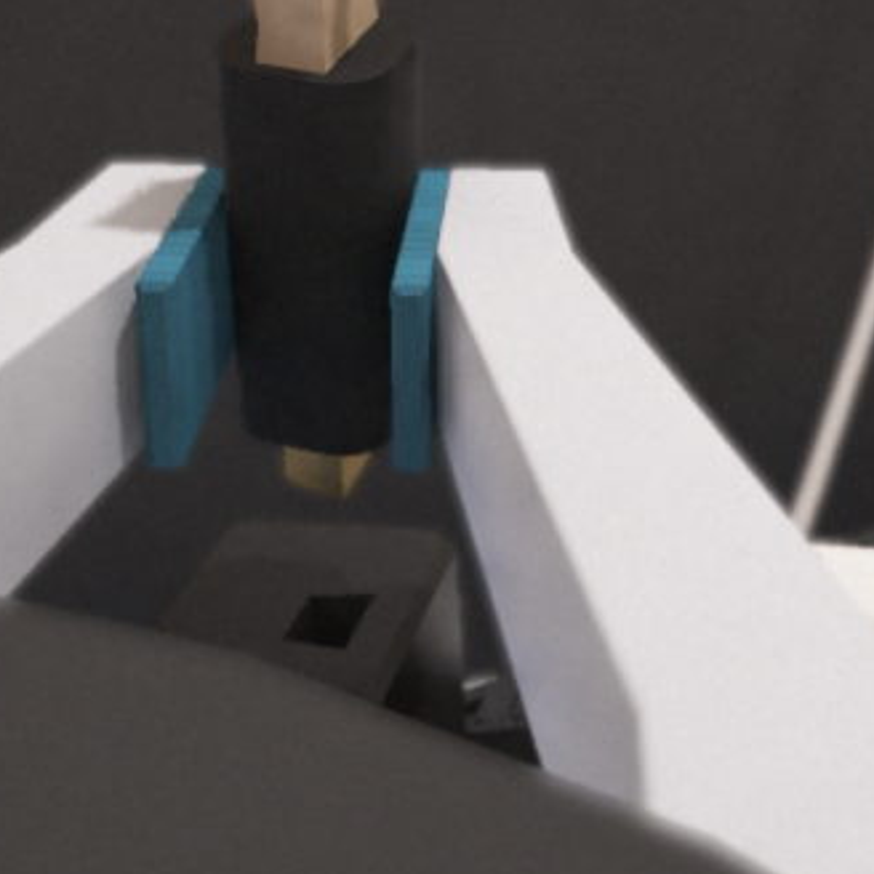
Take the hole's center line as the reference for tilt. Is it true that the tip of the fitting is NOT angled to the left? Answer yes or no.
no

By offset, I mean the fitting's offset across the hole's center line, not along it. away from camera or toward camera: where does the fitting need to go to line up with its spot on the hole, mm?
toward camera, 4 mm

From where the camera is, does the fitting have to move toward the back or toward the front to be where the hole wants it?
front

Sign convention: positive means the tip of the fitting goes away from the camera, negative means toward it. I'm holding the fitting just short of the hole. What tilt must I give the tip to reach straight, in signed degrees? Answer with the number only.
-14

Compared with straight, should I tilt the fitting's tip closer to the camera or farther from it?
Closer to the camera.

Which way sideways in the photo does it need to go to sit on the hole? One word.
left

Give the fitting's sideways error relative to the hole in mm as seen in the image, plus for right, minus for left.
+1 mm

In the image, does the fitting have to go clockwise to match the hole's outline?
No.
